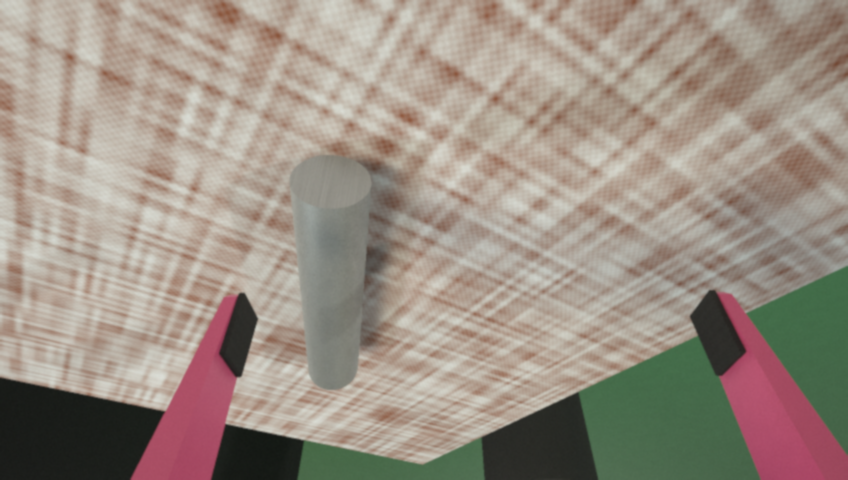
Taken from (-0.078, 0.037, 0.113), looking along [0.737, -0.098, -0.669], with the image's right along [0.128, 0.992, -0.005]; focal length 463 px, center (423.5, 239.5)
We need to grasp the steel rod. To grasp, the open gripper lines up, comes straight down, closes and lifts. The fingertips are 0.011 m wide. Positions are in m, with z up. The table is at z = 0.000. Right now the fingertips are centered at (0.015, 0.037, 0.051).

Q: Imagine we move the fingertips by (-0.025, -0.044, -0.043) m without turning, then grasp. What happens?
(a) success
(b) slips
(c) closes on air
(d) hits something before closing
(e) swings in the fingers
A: c
